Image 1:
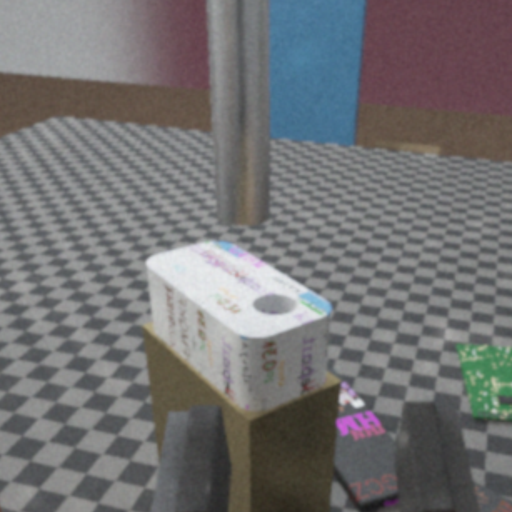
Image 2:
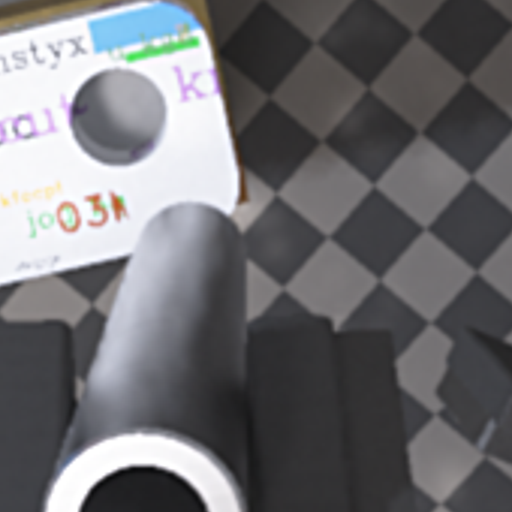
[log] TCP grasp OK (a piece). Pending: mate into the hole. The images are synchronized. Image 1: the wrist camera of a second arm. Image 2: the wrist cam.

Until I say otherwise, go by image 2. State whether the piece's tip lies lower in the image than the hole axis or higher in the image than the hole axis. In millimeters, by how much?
lower, 11.7 mm
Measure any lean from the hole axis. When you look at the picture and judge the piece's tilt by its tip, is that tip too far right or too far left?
The tip is too far right.
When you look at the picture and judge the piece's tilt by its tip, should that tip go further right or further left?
The tip should go further left.
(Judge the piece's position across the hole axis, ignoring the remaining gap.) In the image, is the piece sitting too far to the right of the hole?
Yes
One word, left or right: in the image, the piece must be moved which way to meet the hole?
left
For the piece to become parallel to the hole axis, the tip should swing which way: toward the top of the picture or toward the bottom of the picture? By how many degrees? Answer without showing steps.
up, 1 degree
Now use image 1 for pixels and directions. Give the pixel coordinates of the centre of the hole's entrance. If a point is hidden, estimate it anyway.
(274, 304)
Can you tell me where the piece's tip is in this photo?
(243, 217)
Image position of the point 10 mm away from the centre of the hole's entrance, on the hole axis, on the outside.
(275, 269)
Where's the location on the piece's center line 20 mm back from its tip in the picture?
(241, 123)
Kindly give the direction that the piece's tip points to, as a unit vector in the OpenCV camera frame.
[-0.02, 0.84, 0.54]
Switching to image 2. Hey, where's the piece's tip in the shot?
(190, 256)
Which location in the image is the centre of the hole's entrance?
(118, 117)
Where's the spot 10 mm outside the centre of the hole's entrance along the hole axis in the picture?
(117, 127)
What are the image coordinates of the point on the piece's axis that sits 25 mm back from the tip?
(182, 305)
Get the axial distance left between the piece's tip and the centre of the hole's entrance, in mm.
28.4 mm
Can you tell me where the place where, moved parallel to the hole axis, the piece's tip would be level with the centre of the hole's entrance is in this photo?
(185, 211)
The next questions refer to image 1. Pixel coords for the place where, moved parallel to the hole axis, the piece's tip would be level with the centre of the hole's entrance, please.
(245, 326)
